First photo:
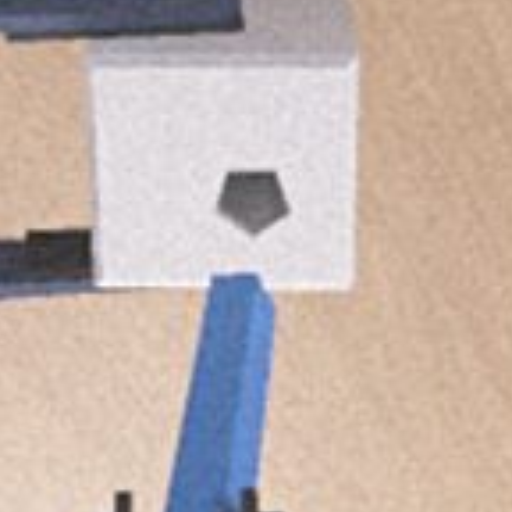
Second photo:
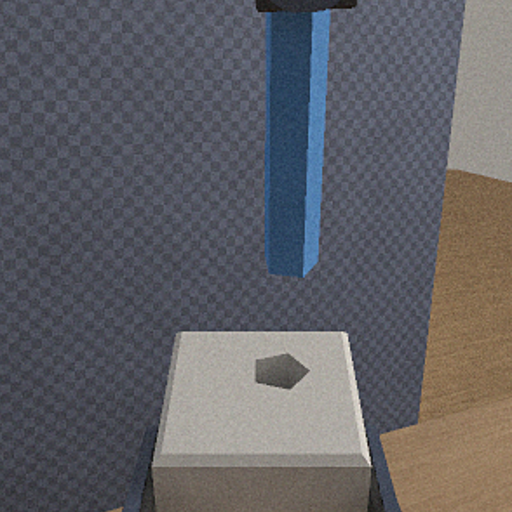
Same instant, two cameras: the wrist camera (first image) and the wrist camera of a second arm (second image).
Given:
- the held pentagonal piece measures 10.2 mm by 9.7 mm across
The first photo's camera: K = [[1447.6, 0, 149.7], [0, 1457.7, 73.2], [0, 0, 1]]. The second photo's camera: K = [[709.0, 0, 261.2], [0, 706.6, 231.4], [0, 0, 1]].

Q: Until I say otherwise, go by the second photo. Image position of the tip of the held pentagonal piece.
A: (289, 263)

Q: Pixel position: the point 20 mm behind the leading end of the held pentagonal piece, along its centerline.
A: (292, 166)

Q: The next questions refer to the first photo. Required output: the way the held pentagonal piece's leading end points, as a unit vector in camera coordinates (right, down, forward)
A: [0.14, -0.37, 0.92]

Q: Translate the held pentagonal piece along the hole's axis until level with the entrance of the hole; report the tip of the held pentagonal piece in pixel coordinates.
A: (242, 210)

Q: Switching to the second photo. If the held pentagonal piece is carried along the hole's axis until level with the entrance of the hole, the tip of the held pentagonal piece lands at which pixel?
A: (287, 375)

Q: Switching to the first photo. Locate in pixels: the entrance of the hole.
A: (252, 201)

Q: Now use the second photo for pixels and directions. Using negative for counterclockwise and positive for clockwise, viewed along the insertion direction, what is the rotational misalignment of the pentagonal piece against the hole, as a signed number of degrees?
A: -7°

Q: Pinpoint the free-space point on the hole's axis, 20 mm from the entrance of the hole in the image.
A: (280, 288)

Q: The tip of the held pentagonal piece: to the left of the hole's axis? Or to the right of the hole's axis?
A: right

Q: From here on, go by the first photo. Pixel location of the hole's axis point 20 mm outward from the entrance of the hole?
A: (249, 267)

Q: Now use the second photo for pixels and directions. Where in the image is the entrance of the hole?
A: (279, 370)

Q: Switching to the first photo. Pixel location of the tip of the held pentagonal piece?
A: (238, 301)

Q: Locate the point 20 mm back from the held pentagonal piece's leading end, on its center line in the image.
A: (224, 386)

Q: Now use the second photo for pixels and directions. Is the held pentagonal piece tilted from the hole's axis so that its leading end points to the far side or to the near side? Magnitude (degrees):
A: far side, 3 degrees

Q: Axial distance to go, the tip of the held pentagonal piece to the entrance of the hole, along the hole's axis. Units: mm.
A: 26.6 mm

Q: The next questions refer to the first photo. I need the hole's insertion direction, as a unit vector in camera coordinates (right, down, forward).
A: [0.08, -0.37, 0.93]

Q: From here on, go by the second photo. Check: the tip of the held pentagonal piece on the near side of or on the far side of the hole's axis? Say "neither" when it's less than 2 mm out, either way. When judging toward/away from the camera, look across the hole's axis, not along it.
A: neither

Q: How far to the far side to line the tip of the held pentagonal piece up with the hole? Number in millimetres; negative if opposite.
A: 1.4

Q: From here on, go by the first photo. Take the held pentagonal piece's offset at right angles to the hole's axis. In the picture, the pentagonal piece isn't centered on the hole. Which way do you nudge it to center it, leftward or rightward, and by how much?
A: Rightward, 1.4 mm

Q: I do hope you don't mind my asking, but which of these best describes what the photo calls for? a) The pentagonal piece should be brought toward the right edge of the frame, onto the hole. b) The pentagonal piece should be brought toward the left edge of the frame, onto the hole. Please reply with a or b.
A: a
